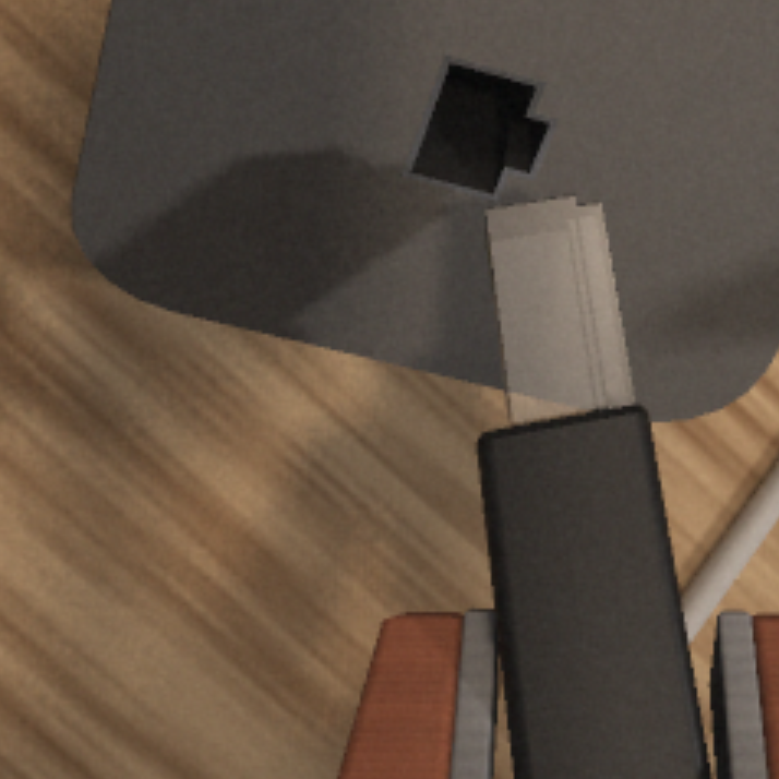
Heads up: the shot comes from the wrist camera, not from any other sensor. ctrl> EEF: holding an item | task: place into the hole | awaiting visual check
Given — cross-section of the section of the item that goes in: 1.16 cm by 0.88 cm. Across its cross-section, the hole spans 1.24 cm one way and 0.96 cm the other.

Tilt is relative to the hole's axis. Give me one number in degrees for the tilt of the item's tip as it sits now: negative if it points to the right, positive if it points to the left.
+14°
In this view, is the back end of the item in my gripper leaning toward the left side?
No
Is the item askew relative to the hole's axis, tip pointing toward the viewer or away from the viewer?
Toward
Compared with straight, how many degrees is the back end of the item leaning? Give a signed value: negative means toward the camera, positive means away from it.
+32°
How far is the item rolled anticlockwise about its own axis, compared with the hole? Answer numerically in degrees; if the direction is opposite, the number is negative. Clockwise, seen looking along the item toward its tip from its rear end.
17
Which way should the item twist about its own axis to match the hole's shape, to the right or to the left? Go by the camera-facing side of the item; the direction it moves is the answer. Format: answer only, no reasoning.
Right
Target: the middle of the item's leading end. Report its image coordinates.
(528, 219)
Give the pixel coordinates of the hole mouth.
(472, 130)
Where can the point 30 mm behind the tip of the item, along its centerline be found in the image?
(592, 670)
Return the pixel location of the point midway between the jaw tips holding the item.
(606, 643)
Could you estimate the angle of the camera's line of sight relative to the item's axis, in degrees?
77°
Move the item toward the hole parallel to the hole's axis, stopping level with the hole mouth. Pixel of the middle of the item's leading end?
(535, 133)
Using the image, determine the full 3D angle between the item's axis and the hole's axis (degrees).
34°
